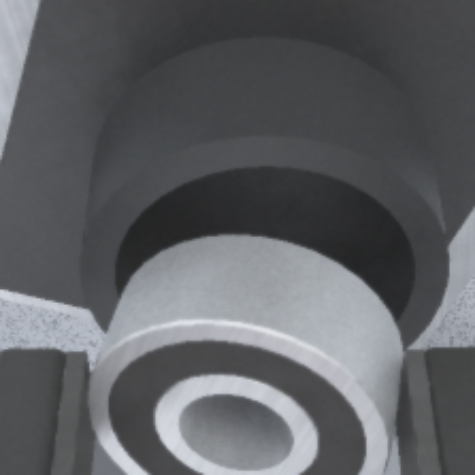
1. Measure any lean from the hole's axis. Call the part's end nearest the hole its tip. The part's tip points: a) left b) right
b

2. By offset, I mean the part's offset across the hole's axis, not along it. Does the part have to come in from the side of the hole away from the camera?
Yes

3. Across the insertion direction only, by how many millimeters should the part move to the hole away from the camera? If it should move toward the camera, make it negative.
-6 mm

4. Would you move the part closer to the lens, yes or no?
Yes

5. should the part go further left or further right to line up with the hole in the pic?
further right

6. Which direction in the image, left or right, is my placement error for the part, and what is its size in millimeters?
Left, 1 mm

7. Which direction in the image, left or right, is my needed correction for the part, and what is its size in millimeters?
Right, 1 mm

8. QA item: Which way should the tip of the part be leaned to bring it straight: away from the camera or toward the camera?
The tip should be leaned 3° toward the camera.

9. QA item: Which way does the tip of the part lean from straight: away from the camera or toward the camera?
The tip leans 3° away from the camera.
